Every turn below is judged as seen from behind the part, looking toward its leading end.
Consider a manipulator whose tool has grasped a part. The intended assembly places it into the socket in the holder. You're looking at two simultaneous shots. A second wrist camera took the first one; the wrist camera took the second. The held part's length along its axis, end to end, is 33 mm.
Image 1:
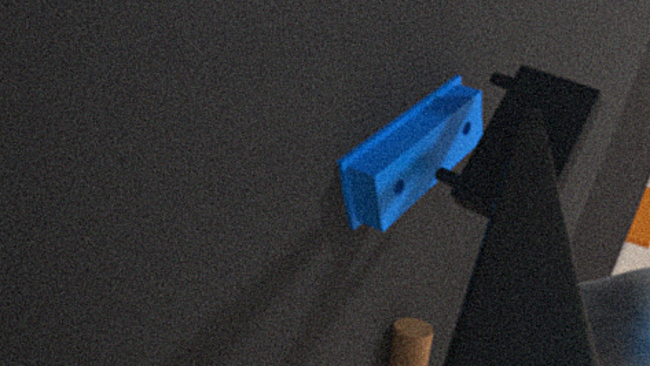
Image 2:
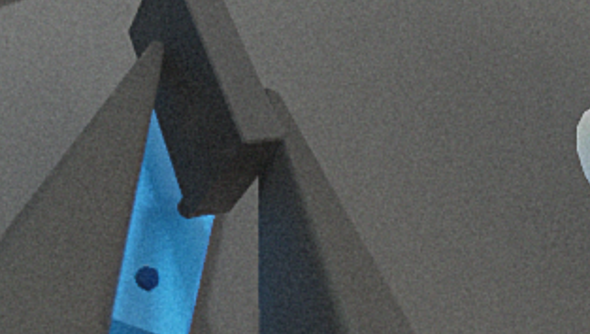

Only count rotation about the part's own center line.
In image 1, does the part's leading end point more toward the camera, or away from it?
Away

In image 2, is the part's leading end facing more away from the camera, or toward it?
Away

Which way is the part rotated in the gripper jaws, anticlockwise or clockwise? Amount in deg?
32° anticlockwise
